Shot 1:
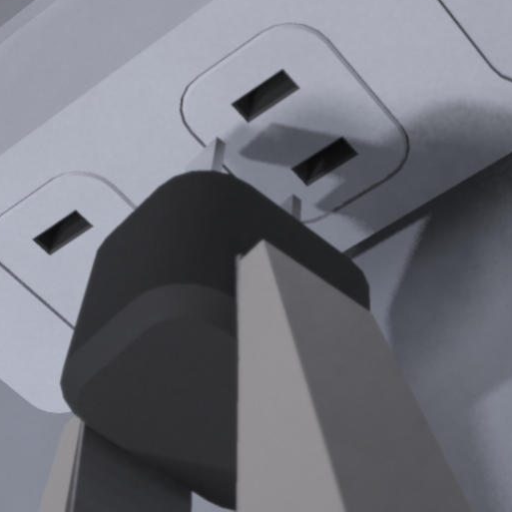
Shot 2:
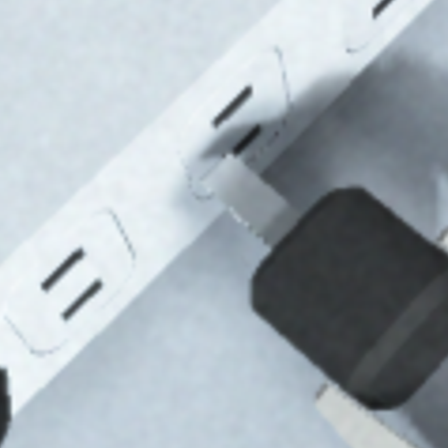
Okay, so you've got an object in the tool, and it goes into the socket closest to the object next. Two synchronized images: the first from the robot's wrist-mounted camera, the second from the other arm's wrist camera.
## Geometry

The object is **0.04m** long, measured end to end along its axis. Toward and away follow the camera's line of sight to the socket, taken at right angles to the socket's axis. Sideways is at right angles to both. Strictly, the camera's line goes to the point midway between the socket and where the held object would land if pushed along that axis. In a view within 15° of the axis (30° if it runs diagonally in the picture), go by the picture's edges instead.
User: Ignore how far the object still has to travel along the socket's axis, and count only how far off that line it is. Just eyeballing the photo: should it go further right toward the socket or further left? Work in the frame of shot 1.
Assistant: It should go further right.
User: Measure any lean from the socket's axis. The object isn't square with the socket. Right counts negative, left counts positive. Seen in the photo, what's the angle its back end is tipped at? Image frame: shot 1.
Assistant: 3°
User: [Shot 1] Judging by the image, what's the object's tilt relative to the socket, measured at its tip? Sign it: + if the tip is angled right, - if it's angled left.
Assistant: 3°
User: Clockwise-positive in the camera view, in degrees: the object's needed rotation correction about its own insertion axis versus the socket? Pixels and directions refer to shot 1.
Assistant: 11°
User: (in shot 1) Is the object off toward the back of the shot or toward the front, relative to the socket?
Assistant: Toward the back
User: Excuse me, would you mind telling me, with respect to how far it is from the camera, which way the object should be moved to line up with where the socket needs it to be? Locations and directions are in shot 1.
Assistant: Nearer the camera
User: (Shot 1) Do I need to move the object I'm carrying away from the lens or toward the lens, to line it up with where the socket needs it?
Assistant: I need to move it toward the lens.
